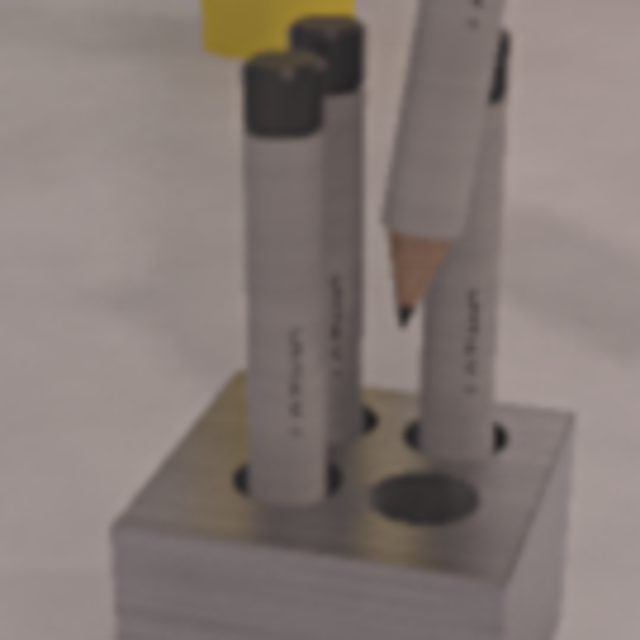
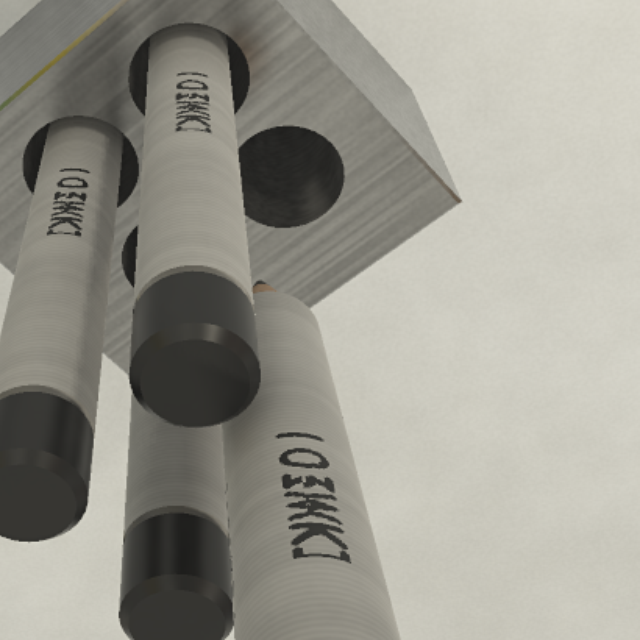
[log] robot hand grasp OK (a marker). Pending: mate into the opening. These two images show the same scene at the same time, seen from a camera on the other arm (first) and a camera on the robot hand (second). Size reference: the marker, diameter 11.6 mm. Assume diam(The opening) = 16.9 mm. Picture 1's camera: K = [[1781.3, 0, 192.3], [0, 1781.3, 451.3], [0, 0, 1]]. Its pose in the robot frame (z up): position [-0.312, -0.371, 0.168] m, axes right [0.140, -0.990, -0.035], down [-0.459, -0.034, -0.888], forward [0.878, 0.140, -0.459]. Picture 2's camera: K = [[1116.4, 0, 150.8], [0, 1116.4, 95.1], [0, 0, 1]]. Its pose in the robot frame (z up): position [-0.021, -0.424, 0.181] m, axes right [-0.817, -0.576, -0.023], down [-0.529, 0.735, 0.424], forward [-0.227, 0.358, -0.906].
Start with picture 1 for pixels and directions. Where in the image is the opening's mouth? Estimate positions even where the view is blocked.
[423, 498]

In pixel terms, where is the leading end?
[402, 327]

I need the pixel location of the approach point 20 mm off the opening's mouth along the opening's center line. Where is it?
[426, 375]

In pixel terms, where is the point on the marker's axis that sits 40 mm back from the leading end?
[453, 46]

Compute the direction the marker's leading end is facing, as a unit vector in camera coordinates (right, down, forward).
[-0.13, 0.92, 0.37]

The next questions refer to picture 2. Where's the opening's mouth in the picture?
[285, 178]

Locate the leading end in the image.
[260, 284]

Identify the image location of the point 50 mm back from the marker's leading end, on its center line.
[300, 537]

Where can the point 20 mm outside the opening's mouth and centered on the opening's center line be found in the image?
[299, 254]

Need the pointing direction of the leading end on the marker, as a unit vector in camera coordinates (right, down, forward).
[0.03, -0.24, 0.97]

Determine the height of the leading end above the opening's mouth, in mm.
26 mm

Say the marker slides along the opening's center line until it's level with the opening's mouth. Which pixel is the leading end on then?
[248, 182]

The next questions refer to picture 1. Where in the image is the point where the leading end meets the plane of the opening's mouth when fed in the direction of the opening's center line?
[398, 484]

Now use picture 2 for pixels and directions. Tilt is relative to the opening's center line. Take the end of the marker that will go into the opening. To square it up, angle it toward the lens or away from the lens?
Toward the lens

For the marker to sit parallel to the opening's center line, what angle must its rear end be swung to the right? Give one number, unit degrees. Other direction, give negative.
-1

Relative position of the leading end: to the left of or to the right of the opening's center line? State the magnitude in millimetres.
Left, 5 mm

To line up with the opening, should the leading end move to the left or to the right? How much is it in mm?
Right, 5 mm
